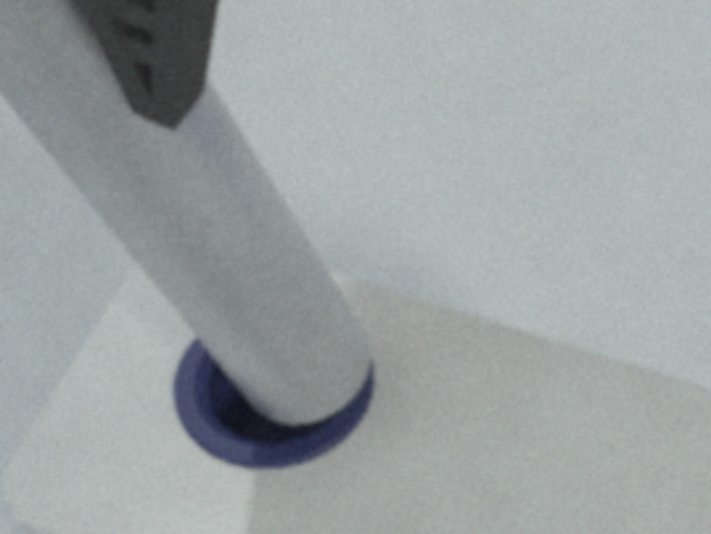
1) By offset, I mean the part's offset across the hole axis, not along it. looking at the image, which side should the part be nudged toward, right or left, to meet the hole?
left

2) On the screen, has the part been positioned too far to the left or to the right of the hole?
It has been positioned too far to the right.

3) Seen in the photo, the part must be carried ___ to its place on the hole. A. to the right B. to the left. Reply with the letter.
B

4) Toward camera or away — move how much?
4.9 mm away from the camera.

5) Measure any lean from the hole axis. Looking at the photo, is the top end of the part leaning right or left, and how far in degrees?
Left, 12°
